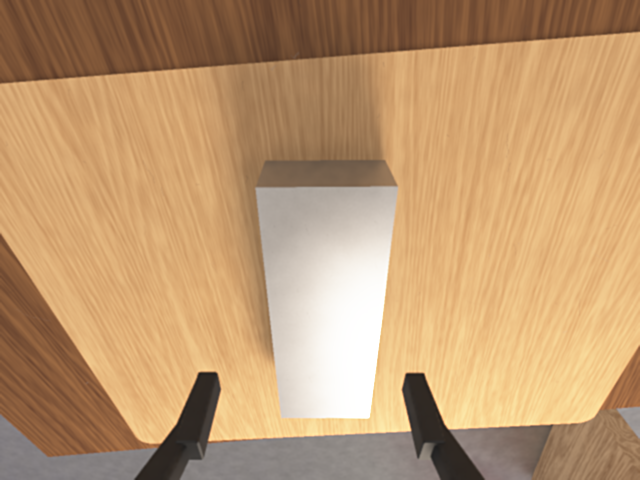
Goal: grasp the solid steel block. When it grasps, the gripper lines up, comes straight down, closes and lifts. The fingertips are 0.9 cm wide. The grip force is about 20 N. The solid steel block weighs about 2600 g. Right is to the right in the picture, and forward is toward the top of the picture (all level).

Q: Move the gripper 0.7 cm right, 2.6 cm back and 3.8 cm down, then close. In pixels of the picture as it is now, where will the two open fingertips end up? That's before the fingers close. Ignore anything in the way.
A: (257, 348) and (394, 348)

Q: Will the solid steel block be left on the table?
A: Yes
